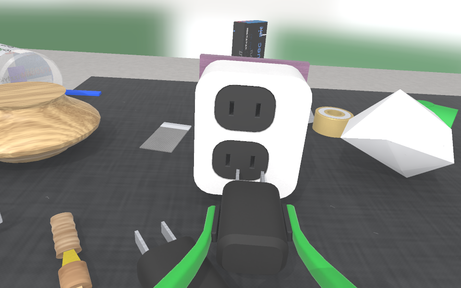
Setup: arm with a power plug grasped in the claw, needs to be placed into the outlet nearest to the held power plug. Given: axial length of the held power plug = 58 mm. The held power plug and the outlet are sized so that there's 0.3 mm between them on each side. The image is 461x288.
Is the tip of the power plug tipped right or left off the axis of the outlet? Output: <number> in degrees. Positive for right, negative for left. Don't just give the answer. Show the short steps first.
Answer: Tip at (249, 175)
50 mm back along its center line: (251, 244)
If it were straight, that would be at (250, 244)
The difference has a component of 0.7 px right
At about 2.64 px/mm, that's 0.7 / 2.64 = 0.3 mm
Its tail end leans asin(0.3 / 50) = 0° that way
So: 0

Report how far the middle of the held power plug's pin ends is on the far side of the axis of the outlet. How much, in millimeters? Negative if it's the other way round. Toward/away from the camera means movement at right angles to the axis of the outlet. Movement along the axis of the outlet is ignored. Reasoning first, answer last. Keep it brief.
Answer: Tip at (249, 175), outlet at (240, 161)
Gap along the axis ≈ 2.8 mm
Pushed straight in, it lands at (249, 172)
Its miss has a component of 10.8 px to the far side
Scale that way ≈ 1.66 px/mm
Offset = 10.8 / 1.66 = 6.5 mm
So: 6.5

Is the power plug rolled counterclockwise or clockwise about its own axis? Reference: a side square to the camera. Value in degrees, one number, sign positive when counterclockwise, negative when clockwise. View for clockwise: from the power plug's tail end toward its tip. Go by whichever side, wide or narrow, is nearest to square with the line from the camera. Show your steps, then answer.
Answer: Across its tip, its midline runs from (236, 174) to (263, 176)
Square to the camera, that would run from (236, 175) to (263, 174)
So it's rolled about 7° clockwise
So: -7

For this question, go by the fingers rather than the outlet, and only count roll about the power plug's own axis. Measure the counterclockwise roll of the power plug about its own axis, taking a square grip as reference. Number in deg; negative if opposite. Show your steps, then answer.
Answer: Across its tip, its midline runs from (236, 174) to (263, 176)
Square in the fingers, that would run from (236, 175) to (263, 174)
So it's rolled about 7° clockwise
So: -7

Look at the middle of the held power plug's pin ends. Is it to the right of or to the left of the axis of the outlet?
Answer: Right

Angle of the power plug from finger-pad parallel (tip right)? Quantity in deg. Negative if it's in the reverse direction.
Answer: 0

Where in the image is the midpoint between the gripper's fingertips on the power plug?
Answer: (250, 208)

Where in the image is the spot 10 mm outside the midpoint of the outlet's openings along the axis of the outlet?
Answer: (239, 171)

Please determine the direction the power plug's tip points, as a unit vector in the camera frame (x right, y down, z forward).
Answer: [0.04, -0.43, 0.90]

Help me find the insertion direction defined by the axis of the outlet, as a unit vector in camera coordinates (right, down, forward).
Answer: [0.05, -0.43, 0.90]

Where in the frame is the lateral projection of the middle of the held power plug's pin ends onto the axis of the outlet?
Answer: (240, 164)
